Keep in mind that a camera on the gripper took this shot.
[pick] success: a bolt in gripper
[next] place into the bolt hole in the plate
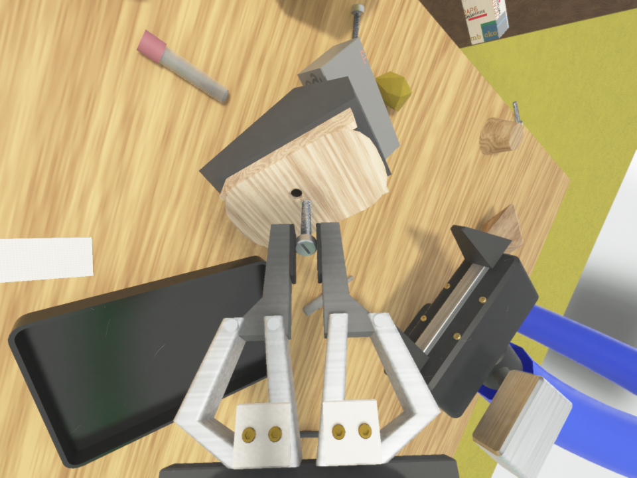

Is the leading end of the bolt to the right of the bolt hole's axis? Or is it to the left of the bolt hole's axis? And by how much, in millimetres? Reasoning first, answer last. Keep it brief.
Tip at (306, 203), bolt hole at (296, 195)
Gap along the axis ≈ 1.3 mm
Pushed straight in, it lands at (306, 201)
Its miss has a component of 10.3 px to the right
Scale that way ≈ 1.98 px/mm
Offset = 10.3 / 1.98 = 5.2 mm
Answer: Right, 5.2 mm
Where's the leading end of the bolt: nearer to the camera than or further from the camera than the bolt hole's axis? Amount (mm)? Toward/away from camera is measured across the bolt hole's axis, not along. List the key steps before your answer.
Tip at (306, 203), bolt hole at (296, 195)
Gap along the axis ≈ 1.3 mm
Pushed straight in, it lands at (306, 201)
Its miss has a component of 6.4 px further from the camera
Scale that way ≈ 1.66 px/mm
Offset = 6.4 / 1.66 = 3.9 mm
Answer: Further, 3.9 mm
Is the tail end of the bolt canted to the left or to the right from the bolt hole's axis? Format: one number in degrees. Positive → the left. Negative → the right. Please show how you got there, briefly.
Tip at (306, 203)
30 mm back along its center line: (305, 242)
If it were straight, that would be at (306, 242)
The difference has a component of 0.3 px to the left
At about 2.3 px/mm, that's 0.3 / 2.3 = 0.1 mm
Its tail end leans asin(0.1 / 30) = 0° that way
Answer: 0
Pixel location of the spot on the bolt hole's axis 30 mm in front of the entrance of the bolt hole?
(294, 233)
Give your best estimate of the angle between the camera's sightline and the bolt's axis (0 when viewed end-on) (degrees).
34°
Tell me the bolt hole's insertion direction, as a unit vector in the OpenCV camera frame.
[-0.02, -0.65, 0.76]
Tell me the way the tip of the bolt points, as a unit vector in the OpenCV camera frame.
[-0.02, -0.65, 0.76]
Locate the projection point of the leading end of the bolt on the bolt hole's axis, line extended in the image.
(296, 196)
